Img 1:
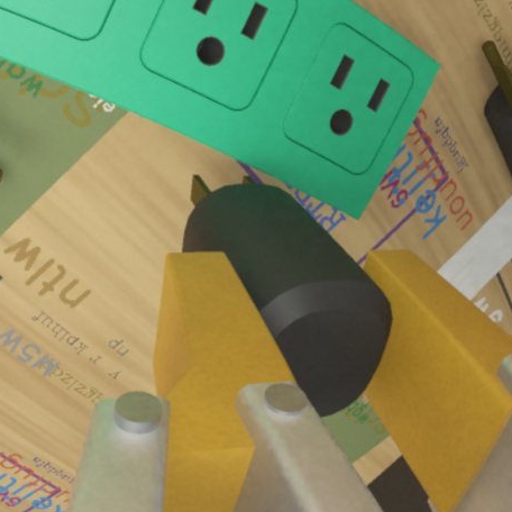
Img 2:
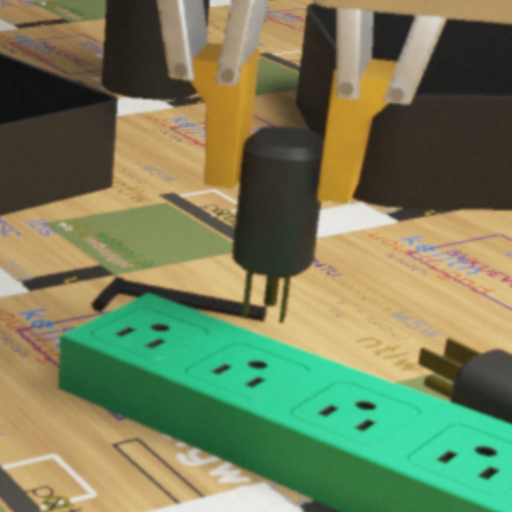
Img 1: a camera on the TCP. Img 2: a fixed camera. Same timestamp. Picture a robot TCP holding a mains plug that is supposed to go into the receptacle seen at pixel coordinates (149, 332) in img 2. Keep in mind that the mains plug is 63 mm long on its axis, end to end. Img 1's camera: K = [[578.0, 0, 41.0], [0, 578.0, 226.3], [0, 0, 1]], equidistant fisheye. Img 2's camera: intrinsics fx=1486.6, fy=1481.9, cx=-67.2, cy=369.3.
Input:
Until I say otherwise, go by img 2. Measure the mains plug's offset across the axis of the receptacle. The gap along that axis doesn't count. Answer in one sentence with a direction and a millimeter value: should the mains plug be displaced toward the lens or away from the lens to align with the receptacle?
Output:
It should be displaced 21 mm toward the lens.

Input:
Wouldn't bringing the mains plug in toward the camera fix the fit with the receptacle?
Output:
Yes

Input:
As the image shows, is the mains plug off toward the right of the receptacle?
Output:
Yes

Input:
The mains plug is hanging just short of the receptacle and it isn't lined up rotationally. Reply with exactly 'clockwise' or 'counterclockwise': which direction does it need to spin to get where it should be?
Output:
clockwise
